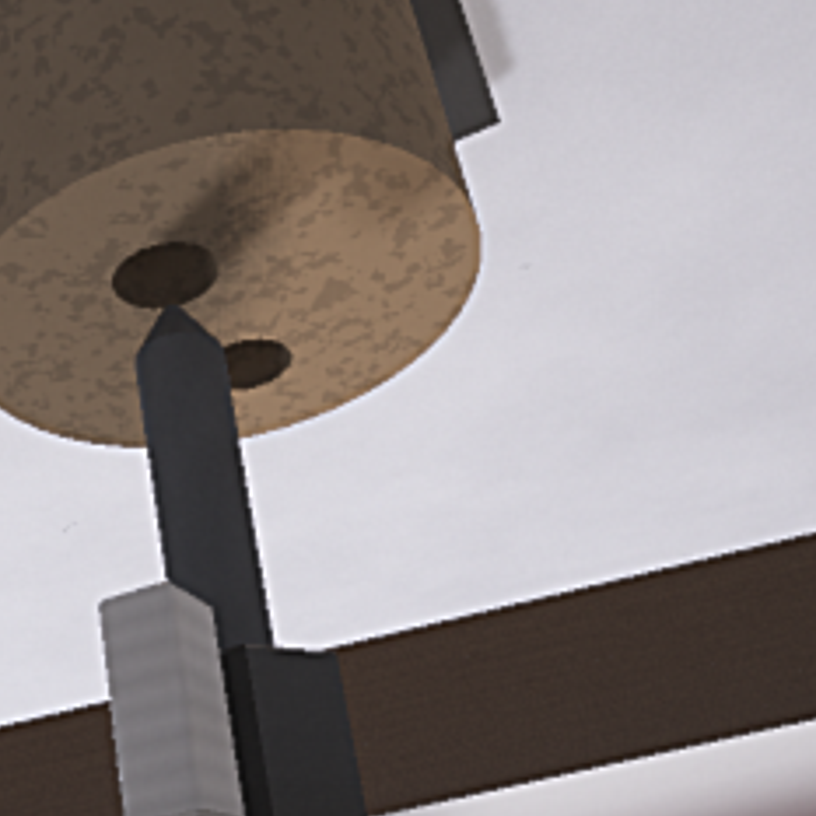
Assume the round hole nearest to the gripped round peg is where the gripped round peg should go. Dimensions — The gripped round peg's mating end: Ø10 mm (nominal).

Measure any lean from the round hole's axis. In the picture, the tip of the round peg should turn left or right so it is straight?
left
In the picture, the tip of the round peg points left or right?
right
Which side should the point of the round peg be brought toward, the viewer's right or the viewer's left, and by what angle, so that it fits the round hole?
The viewer's left, 2°
